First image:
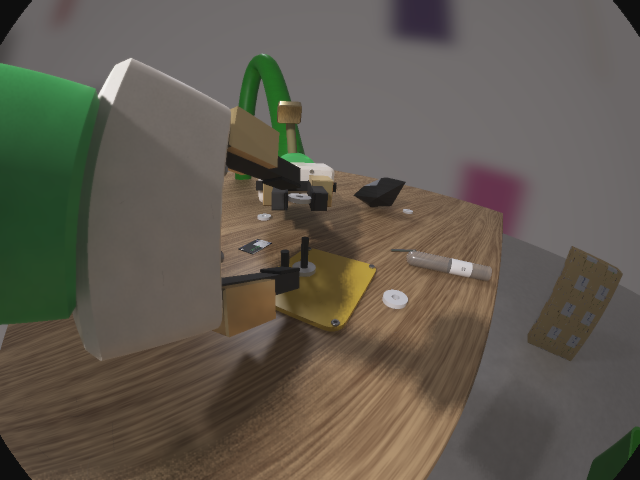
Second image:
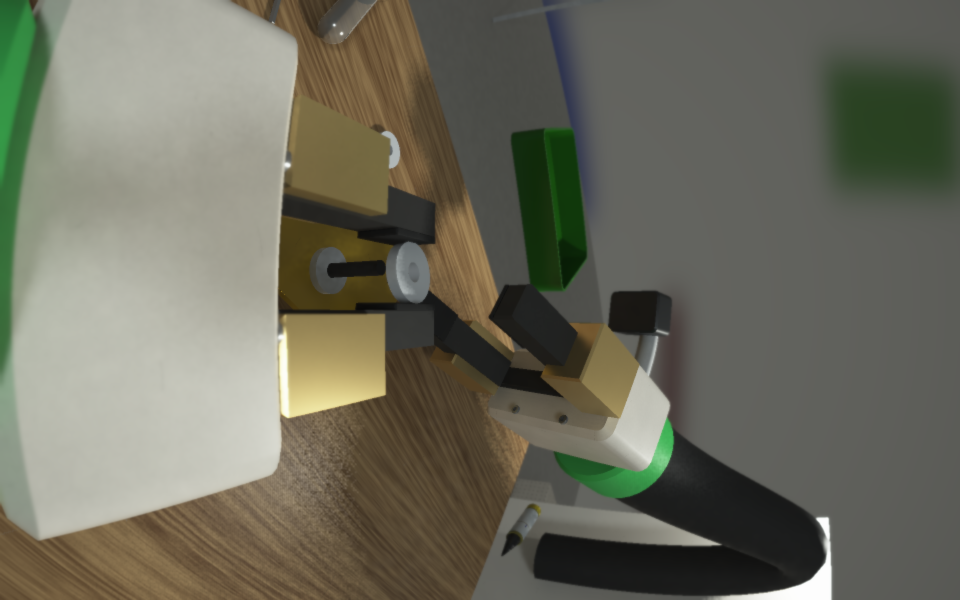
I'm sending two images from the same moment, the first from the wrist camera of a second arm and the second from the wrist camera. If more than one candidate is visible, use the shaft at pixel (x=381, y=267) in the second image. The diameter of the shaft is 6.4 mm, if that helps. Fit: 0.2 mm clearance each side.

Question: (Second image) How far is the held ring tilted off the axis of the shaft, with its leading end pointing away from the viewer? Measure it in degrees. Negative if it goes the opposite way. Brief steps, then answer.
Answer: If it were straight, the held ring would be seen about 56° from end-on
It's seen about 57° from end-on
Its tail end leans 57 - 56 = 1° away from the viewer, so its leading end points toward the viewer
Answer: -1

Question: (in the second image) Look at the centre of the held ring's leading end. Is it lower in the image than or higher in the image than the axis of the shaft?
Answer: lower

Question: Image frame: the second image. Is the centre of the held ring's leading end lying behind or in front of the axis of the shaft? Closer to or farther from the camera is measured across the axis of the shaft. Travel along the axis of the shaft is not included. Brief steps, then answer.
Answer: The second image: leading end at [403, 273], shaft at [381, 267]
The first image: leading end at [299, 201], shaft at [305, 238]
Let g be the gap along the axis, d the offset away from the second image's camera, and s the offset downward in the second image
s ≈ 2.6 mm
In the second image it looks 7.4 mm out along the axis: 0.8 g + 0.6 d - 0.01 s = 7.4
In the first image it looks 32.6 mm out along the axis: 0.92 g - 0.39 d - 0.08 s = 32.6
Solving: g = 26.1 mm, d = -22.5 mm
Answer: in front

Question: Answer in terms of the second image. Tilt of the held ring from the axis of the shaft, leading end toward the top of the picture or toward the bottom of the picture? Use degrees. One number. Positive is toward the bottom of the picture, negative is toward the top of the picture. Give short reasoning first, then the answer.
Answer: Leading end at [403, 273]
10 mm back along its center line: [428, 270]
If it were straight, that would be at [428, 272]
The difference has a component of 2.8 px toward the top of the picture
At about 3.06 px/mm, that's 2.8 / 3.06 = 0.9 mm
Its tail end leans asin(0.9 / 10) = 5° that way, so its leading end points toward the bottom of the picture
Answer: 5
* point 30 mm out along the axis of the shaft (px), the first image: [306, 203]
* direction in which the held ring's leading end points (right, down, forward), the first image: [-0.16, 0.91, 0.39]
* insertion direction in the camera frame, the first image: [-0.07, 0.91, 0.40]
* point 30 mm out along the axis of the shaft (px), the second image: [445, 264]
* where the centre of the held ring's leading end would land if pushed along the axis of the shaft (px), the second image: [345, 276]
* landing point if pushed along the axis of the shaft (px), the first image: [298, 228]
